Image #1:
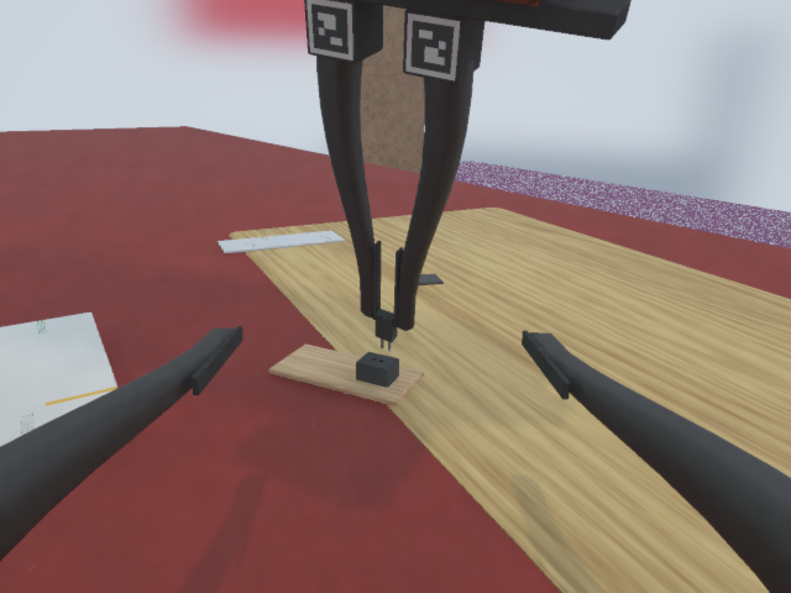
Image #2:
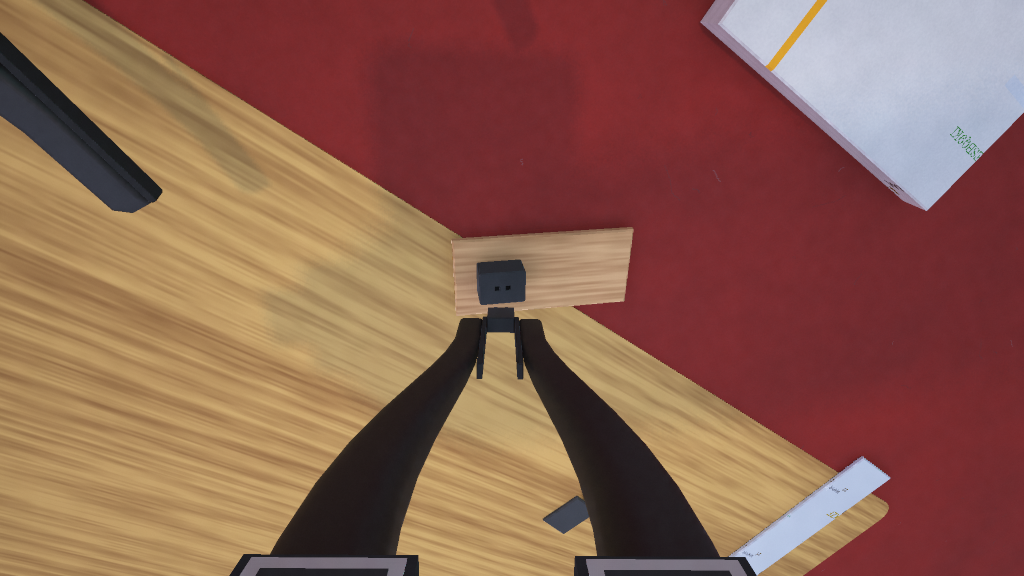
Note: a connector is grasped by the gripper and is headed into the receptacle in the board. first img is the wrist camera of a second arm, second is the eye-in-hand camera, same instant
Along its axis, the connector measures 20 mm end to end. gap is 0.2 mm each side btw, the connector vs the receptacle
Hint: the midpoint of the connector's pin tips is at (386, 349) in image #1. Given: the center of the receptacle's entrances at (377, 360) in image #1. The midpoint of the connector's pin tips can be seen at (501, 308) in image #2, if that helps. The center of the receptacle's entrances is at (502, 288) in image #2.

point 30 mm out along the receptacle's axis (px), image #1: (378, 293)

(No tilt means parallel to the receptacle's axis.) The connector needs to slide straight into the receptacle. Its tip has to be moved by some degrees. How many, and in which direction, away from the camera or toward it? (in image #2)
20 degrees, toward the camera.
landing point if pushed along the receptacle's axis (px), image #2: (499, 304)

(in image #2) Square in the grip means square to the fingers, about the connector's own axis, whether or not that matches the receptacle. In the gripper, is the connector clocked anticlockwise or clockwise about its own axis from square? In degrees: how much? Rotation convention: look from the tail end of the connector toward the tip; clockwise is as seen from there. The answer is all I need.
0°

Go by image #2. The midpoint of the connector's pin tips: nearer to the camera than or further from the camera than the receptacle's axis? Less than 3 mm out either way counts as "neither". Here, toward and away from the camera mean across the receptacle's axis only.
further

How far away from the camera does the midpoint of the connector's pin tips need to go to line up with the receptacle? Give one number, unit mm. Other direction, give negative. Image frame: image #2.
-5.5
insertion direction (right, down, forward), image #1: [-0.02, 0.94, 0.35]
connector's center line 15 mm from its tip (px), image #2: (500, 320)

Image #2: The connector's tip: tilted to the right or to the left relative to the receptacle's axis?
right
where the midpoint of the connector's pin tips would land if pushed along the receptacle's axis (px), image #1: (386, 355)
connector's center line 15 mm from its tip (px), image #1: (386, 323)

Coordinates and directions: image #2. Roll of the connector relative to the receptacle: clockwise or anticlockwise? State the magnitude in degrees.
3° clockwise
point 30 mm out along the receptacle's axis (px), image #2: (519, 341)

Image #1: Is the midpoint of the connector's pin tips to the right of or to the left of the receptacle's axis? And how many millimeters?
3.5 mm right
